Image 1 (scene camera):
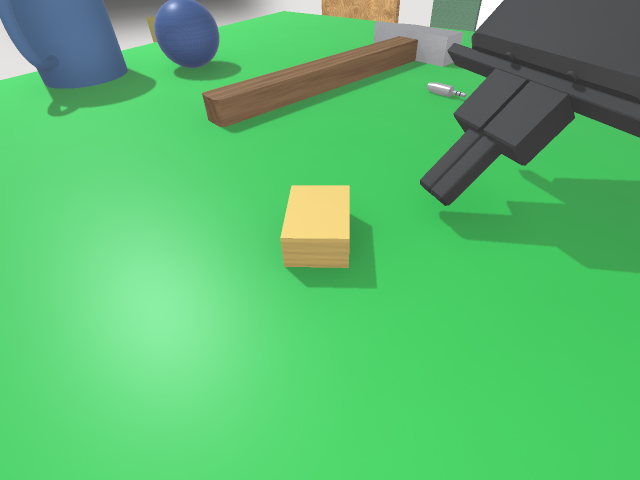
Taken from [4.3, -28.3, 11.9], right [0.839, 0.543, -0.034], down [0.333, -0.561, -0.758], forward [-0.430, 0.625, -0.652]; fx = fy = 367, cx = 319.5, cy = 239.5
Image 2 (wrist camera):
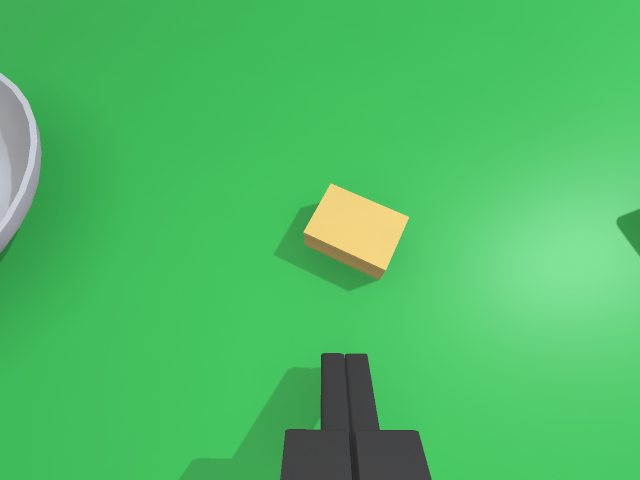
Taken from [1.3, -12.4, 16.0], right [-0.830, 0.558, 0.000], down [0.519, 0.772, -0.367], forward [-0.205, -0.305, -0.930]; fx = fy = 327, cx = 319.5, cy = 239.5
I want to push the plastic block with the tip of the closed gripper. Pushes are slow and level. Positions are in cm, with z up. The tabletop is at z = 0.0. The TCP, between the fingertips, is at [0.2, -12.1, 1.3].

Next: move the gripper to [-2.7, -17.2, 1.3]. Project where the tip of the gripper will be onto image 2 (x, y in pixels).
[332, 230]

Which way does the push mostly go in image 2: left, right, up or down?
up

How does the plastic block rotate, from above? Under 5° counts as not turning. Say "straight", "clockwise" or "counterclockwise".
clockwise
